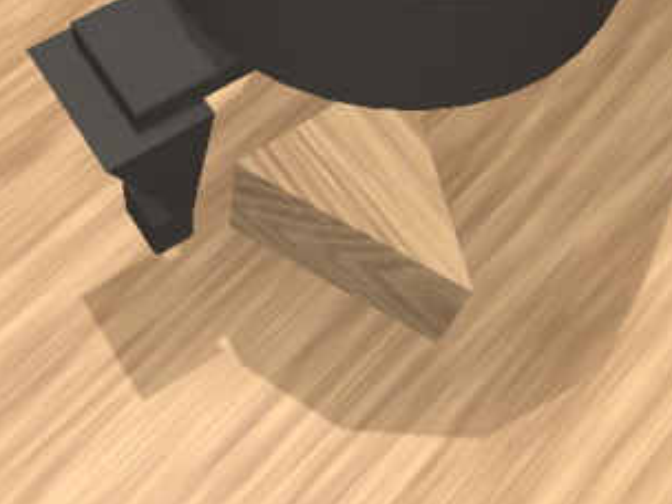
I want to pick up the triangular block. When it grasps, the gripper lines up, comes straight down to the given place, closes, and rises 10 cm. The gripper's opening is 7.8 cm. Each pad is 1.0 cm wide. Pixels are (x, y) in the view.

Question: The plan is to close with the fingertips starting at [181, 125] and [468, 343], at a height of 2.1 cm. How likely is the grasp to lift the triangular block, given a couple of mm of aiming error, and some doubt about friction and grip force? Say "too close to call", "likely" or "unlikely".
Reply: too close to call
